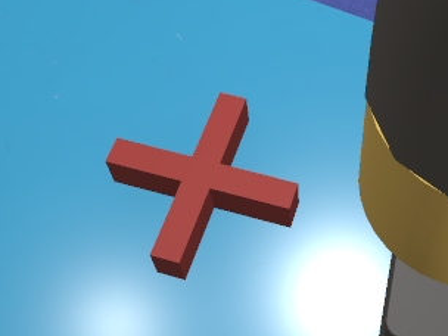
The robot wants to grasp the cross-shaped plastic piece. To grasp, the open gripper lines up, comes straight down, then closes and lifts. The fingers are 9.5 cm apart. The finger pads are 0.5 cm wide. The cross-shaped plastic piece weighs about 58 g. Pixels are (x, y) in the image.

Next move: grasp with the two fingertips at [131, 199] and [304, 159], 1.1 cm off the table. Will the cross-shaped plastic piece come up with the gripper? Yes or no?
Yes
